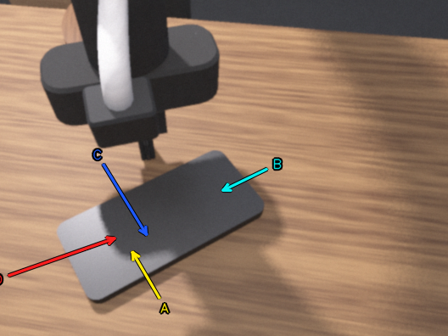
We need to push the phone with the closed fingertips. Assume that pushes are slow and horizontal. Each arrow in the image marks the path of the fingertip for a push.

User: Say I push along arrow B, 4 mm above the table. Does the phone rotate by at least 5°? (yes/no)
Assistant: no
